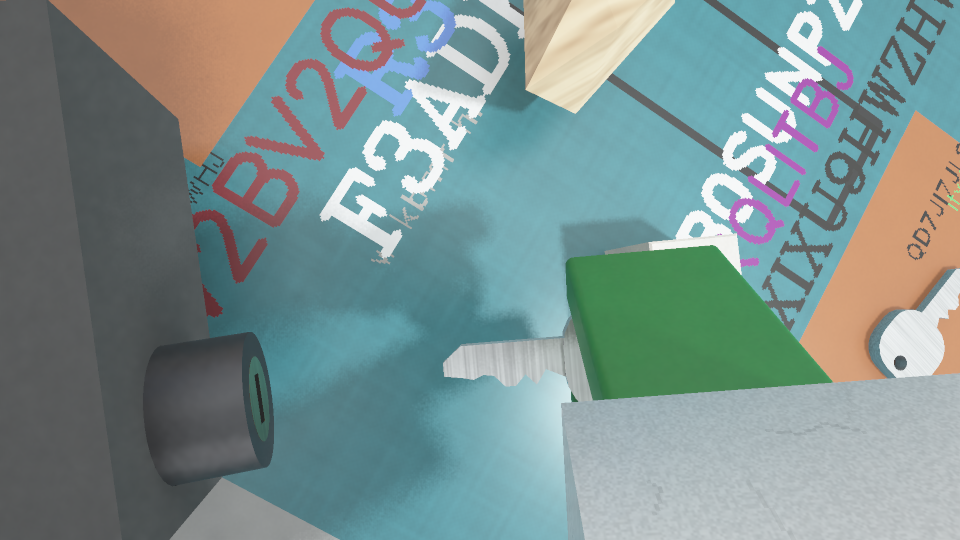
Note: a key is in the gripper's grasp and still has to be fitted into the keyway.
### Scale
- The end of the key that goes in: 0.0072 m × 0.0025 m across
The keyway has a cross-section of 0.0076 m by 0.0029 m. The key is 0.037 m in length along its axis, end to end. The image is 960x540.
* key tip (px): [444, 368]
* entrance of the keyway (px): [259, 398]
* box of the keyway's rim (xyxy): [254, 372, 264, 424]
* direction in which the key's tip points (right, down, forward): [-0.99, 0.09, 0.05]
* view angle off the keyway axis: 79 degrees
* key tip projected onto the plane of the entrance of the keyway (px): [257, 401]
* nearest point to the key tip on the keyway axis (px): [443, 365]
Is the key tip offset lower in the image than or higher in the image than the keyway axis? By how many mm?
lower, 1 mm
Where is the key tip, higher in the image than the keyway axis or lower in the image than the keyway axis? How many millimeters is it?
lower, 1 mm
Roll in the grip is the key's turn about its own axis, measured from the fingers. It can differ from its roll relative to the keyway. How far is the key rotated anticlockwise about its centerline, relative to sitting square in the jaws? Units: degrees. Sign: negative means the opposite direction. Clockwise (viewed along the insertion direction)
-25
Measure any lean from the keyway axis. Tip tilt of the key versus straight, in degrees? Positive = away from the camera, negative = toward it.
+13°
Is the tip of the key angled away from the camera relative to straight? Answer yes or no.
yes
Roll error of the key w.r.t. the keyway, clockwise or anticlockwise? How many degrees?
anticlockwise, 2 degrees
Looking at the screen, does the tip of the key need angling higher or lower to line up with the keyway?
Lower
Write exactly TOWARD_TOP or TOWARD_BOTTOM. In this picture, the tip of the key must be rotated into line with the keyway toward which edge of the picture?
TOWARD_BOTTOM
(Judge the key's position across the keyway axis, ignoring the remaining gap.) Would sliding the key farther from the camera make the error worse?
No
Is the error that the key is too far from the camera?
No
